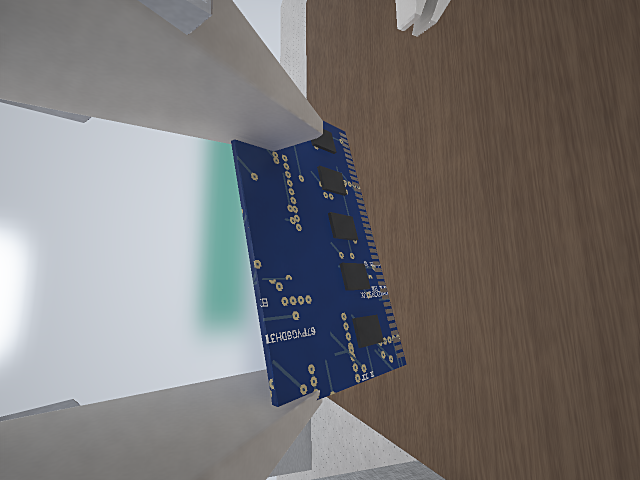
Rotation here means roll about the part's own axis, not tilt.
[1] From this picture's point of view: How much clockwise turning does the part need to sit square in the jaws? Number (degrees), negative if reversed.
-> 18
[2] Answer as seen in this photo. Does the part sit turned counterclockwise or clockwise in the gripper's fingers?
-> counterclockwise
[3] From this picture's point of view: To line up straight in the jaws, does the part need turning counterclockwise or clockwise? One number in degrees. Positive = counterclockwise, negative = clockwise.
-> -18
